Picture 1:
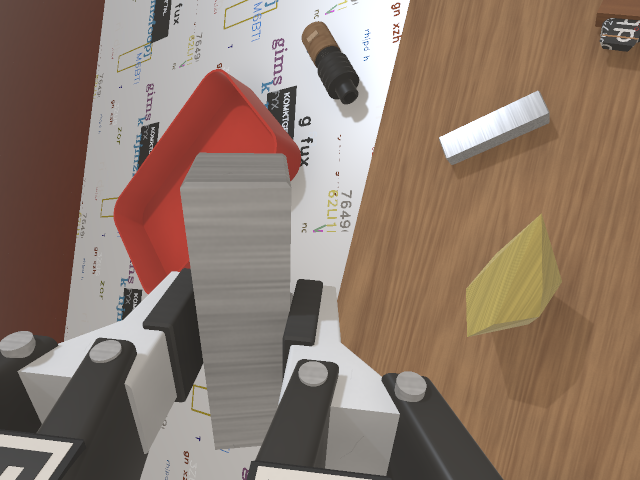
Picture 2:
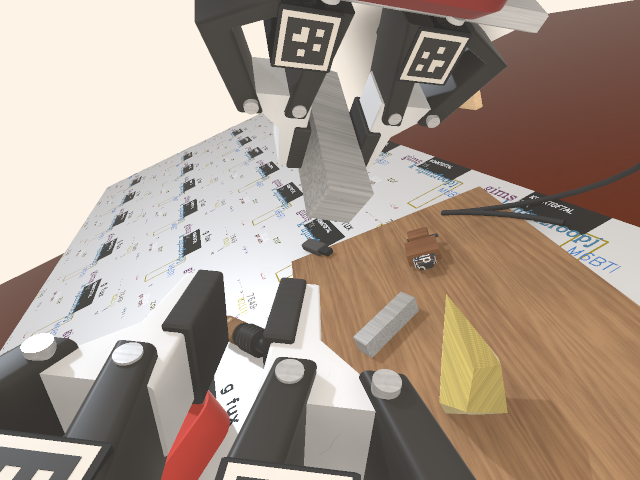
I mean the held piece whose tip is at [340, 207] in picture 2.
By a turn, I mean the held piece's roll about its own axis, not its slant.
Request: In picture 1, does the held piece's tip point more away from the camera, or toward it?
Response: Away
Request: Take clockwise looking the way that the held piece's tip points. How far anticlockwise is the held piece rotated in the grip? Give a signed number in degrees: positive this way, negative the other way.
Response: 13
